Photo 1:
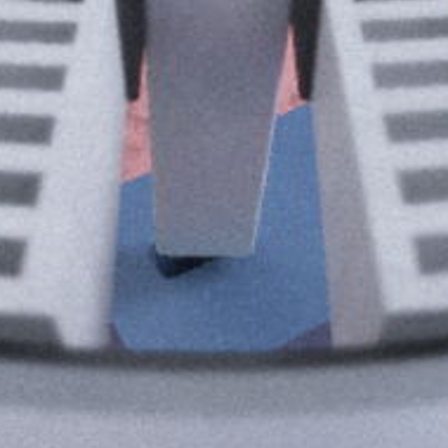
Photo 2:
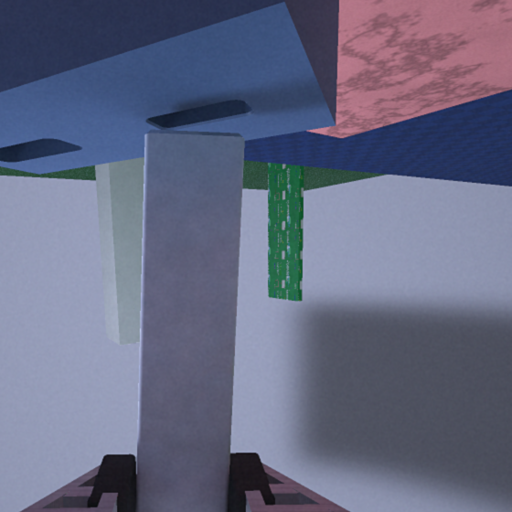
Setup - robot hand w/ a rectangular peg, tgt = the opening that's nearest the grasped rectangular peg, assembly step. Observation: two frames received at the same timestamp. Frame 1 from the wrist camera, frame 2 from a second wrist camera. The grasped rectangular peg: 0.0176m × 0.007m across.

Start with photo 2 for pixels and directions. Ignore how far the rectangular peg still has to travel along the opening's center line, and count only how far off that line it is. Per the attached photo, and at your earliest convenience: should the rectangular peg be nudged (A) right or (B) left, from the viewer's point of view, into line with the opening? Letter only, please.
A
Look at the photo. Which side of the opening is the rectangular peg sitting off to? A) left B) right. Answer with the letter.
A
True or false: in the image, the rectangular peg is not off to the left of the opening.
False
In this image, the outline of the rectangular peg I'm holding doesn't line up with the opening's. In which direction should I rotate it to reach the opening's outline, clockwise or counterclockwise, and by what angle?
Counterclockwise, 27.9°.
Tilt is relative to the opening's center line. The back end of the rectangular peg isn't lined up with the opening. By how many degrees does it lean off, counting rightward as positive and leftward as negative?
-3.7°
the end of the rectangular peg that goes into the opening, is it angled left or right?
right
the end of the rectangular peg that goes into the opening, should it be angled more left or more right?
left
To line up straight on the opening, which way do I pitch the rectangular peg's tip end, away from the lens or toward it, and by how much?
Toward the lens, 4.4°
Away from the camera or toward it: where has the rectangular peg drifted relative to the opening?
Toward it
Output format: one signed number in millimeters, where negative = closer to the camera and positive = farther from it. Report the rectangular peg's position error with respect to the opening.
-1.7
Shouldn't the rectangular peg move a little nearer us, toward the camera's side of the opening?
No
